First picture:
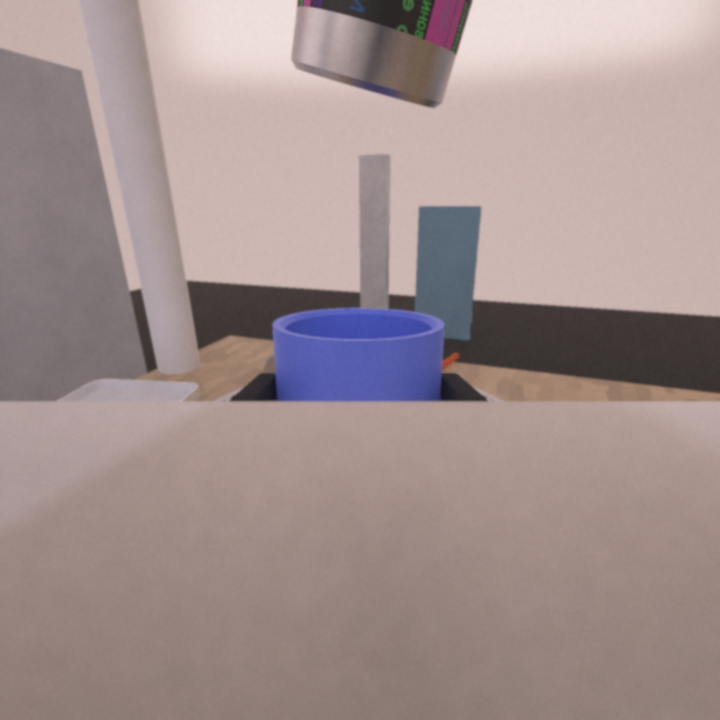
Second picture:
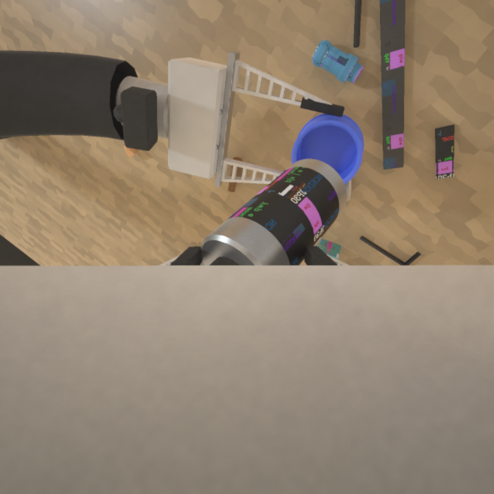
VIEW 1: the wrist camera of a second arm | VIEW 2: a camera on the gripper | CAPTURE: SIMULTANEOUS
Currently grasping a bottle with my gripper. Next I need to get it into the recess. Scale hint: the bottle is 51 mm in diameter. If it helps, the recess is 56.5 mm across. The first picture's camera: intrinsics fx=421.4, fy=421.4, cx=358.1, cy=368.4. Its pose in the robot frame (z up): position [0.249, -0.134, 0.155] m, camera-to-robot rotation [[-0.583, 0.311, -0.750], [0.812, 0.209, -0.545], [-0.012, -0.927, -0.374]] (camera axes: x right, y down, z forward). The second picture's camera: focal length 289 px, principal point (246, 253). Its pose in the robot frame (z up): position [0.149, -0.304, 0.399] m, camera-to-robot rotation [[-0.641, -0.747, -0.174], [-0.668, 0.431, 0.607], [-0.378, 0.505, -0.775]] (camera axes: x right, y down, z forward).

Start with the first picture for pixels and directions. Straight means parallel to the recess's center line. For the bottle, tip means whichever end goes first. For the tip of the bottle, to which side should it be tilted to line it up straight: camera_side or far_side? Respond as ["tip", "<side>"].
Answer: ["tip", "camera_side"]

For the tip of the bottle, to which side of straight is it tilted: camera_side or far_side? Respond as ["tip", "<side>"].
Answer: ["tip", "far_side"]

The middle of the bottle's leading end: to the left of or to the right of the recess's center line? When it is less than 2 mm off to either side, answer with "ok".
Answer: Right

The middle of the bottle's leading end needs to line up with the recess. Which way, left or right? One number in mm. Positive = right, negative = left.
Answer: -3

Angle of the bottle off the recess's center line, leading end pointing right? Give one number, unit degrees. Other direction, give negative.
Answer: -14

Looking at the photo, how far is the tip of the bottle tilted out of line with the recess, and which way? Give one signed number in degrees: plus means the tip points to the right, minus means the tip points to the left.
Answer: -14°
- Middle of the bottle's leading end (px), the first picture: (366, 88)
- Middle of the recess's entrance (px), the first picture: (358, 321)
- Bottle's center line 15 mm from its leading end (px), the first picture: (378, 32)
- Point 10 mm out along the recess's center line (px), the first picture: (358, 295)
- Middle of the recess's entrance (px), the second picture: (325, 157)
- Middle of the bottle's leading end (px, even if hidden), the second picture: (314, 190)
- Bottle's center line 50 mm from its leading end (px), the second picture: (279, 227)
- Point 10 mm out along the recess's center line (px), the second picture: (324, 160)
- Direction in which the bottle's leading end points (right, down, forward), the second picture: [0.59, -0.59, 0.54]
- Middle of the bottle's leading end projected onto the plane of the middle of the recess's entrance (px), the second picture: (324, 160)
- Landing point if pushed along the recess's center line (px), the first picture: (365, 321)
